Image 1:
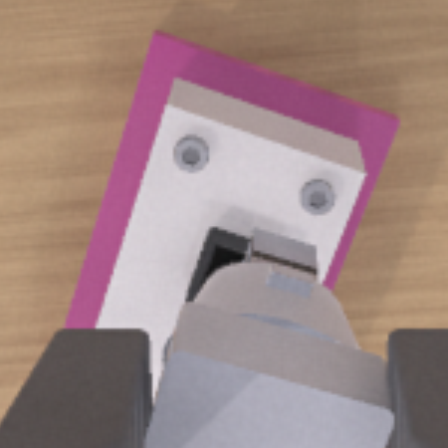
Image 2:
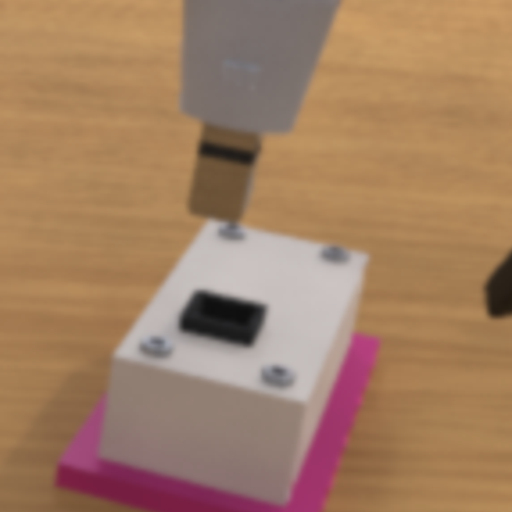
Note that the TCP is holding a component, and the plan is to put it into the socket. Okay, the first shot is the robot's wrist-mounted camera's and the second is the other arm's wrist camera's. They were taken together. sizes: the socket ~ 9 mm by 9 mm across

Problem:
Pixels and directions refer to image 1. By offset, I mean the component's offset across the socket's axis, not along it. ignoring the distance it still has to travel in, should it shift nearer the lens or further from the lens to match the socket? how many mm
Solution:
further from the lens, 10.8 mm
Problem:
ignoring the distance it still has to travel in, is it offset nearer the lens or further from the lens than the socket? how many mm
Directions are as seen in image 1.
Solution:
nearer the lens, 10.8 mm
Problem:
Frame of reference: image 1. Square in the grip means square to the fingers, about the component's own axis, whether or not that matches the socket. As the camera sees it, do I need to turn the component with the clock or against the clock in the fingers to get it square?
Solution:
against
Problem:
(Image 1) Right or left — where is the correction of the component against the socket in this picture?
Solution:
Left
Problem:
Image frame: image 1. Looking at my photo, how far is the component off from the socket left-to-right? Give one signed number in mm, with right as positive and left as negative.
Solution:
+5.5 mm
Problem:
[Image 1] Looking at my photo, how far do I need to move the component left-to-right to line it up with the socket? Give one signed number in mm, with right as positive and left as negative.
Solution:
-5.5 mm
